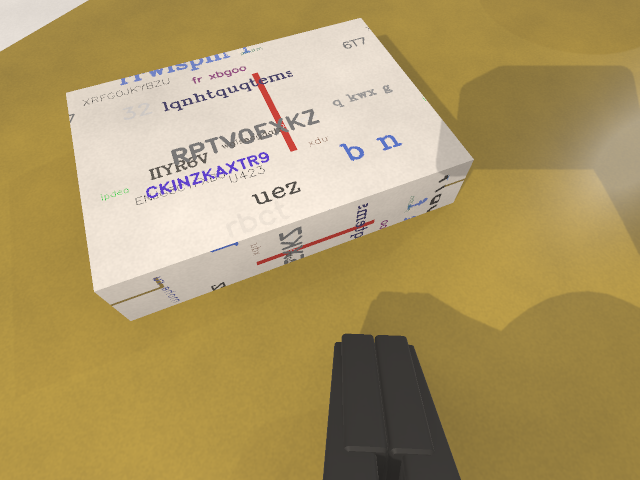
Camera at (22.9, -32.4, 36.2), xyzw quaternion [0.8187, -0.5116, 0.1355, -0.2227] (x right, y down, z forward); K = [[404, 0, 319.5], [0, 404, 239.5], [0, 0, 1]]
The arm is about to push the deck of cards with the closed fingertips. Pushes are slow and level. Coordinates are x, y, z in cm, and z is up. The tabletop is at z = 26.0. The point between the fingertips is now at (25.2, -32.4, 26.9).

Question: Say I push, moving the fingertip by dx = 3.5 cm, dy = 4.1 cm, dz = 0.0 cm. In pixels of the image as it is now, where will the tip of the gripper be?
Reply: (283, 191)

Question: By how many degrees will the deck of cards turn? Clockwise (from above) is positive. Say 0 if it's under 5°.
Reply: 0

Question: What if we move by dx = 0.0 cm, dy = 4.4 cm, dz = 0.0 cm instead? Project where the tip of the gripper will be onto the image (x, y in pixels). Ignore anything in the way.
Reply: (207, 287)

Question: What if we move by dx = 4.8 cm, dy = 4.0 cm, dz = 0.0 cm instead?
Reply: (307, 160)

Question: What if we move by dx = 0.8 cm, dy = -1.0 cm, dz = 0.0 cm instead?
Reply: (427, 354)
